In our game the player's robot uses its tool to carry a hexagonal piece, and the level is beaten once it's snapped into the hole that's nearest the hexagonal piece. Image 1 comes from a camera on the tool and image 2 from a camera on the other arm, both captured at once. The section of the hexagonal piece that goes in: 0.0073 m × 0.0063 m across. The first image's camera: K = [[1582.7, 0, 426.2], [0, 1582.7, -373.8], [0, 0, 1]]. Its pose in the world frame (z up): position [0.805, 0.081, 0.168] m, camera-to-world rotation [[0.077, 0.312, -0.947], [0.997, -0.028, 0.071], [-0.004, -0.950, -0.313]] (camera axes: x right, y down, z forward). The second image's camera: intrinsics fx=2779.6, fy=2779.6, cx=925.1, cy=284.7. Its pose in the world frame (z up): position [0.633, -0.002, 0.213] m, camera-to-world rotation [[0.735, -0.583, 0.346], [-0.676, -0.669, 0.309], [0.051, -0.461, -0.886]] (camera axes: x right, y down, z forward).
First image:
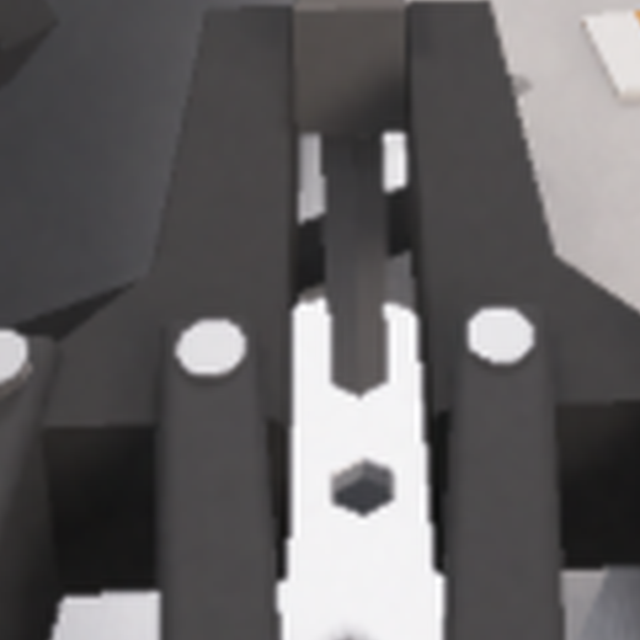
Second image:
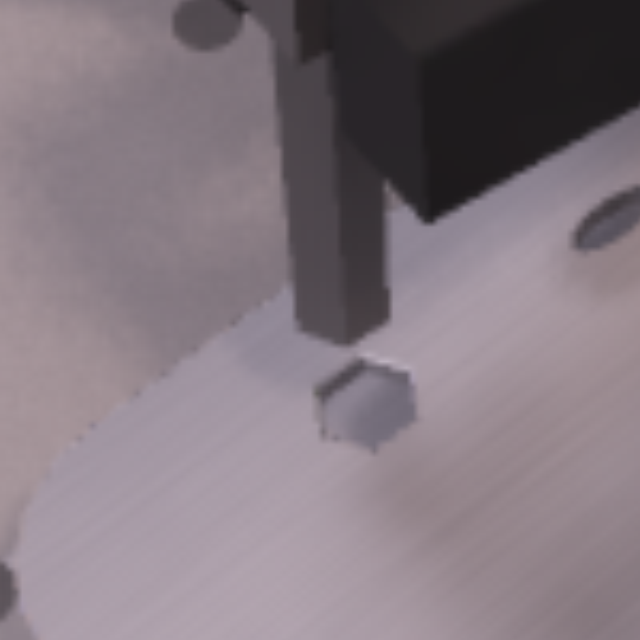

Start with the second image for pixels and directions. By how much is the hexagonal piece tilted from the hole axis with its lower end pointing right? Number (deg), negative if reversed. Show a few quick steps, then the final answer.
Lower end at (341, 305)
30 mm back along its center line: (325, 47)
If it were straight, that would be at (273, 77)
The difference has a component of 58.6 px right
At about 16.98 px/mm, that's 58.6 / 16.98 = 3.5 mm
Its top leans asin(3.5 / 30) = 7° that way, so its lower end points left
Final answer: -7
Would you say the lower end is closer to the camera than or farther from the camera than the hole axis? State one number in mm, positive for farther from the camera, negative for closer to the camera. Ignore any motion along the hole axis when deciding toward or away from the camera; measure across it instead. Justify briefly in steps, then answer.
The second image: lower end at (341, 305), hole at (367, 401)
The first image: lower end at (358, 371), hole at (362, 486)
Let g be the gap along the axis, d the offset away from the second image's camera, and s the offset to the right in the second image
s ≈ 0.2 mm
In the second image it looks 6.9 mm out along the axis: 0.44 g + 0.9 d = 6.9
In the first image it looks 10.7 mm out along the axis: 0.69 g - 0.27 d - 0.68 s = 10.7
Solving: g = 15.7 mm, d = 0.0 mm
Final answer: 0.0
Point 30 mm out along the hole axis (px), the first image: (358, 261)
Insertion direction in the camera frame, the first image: [0.00, 0.95, 0.31]
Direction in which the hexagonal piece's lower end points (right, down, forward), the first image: [0.00, 0.90, 0.43]
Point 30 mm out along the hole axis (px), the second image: (308, 205)
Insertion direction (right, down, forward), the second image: [-0.05, 0.46, 0.89]
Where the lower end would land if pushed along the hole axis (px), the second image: (369, 402)
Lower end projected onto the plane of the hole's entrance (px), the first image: (361, 487)
